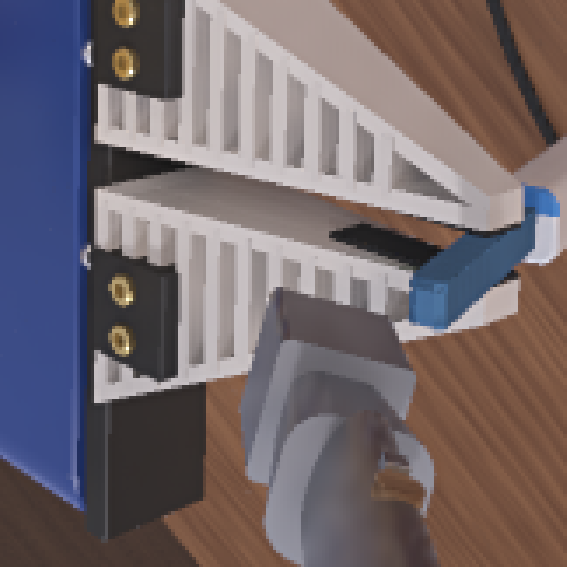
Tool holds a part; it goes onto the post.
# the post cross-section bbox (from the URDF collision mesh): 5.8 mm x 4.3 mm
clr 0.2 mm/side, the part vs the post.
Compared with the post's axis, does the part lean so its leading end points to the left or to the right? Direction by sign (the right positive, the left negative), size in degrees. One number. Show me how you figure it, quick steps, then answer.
Leading end at (315, 364)
30 mm back along its center line: (353, 515)
If it were straight, that would be at (159, 487)
The difference has a component of 178.8 px to the right
At about 11.79 px/mm, that's 178.8 / 11.79 = 15.2 mm
Its tail end leans asin(15.2 / 30) = 30° that way, so its leading end points to the left
Final answer: -30
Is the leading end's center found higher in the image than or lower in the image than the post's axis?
Higher
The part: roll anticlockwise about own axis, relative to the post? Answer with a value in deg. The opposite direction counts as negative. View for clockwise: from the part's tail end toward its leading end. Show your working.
Across its leading end, its midline runs from (255, 348) to (375, 380)
Matched to the post, that would run from (253, 361) to (377, 367)
So it's rolled about 13° clockwise
Final answer: -13
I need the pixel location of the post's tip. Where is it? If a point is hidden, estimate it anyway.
(424, 305)
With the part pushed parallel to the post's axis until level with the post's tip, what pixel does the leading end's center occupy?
(402, 295)
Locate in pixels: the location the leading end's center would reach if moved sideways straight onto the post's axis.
(339, 377)
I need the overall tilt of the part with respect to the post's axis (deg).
30
